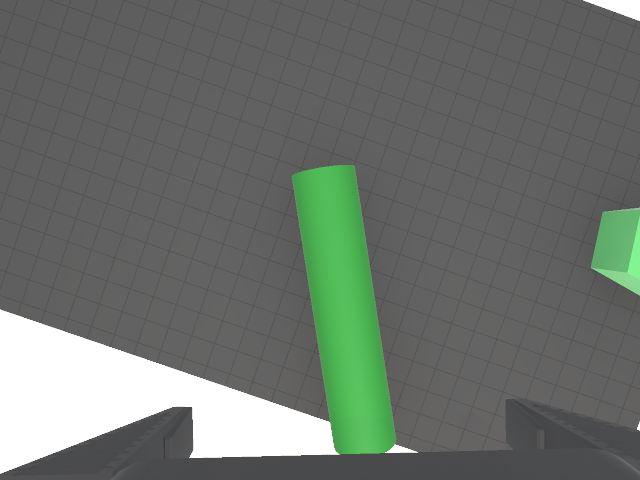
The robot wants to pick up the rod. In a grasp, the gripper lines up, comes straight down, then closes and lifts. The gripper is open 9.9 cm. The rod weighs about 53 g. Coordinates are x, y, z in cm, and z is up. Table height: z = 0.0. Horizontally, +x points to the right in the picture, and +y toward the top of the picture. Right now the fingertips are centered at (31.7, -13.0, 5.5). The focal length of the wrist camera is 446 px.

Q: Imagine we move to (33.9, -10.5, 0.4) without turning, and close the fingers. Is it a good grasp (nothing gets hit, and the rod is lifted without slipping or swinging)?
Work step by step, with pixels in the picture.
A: Open fingertips: (276, 315) and (506, 310)
Their height above the table: 0.4 cm
Way in: clear.
The fingers overlap it by 2.2 cm from their tips.
Width at the pads: 2.6 cm
Once gripped, the pads press on it about 5° from head-on.
Weight: about 53 g
Center of mass: (344, 307), 0.4 cm horizontally from the middle of where it's gripped
The pads can hold that.
Answer: Yes.
